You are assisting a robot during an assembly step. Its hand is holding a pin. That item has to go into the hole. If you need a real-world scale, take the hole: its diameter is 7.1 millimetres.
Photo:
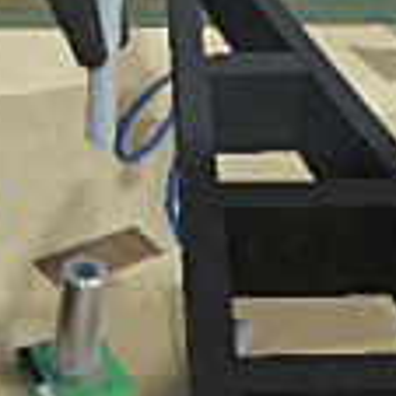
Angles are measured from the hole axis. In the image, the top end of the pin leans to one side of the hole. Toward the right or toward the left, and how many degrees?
Toward the left, 3°
